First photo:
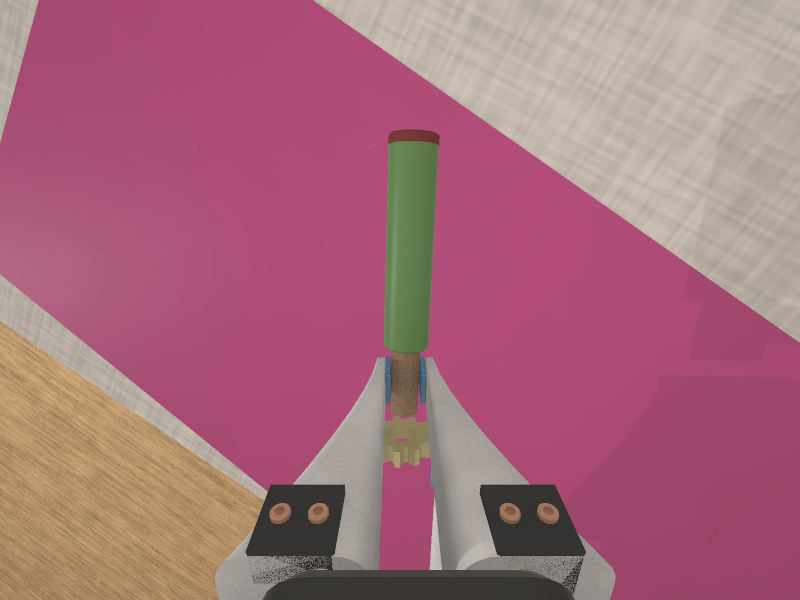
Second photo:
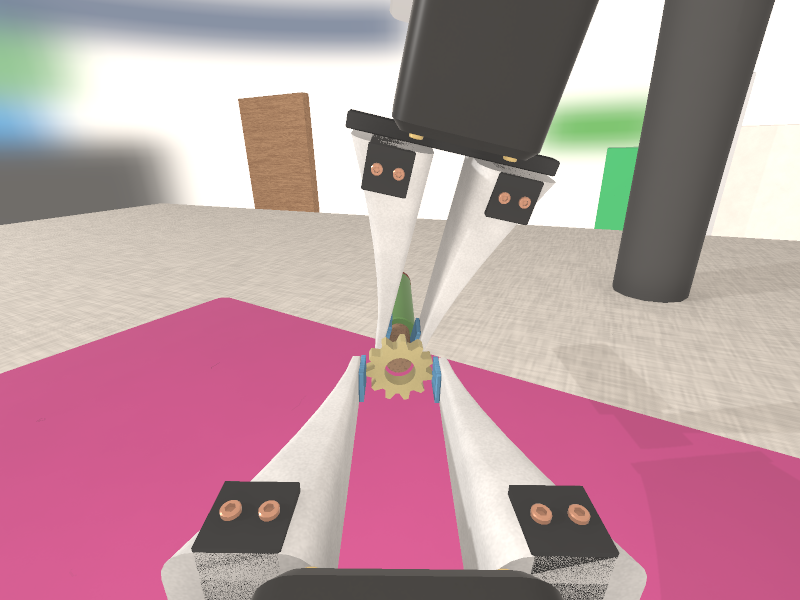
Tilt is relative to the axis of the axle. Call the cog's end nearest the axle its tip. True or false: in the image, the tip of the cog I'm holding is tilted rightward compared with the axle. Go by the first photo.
False
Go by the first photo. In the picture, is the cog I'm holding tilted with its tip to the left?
Yes
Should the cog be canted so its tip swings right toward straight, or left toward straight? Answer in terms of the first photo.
Right
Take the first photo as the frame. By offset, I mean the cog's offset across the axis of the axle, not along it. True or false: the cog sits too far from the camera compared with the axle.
False
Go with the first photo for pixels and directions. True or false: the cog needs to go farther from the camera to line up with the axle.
True
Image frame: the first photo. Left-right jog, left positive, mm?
-0.8 mm
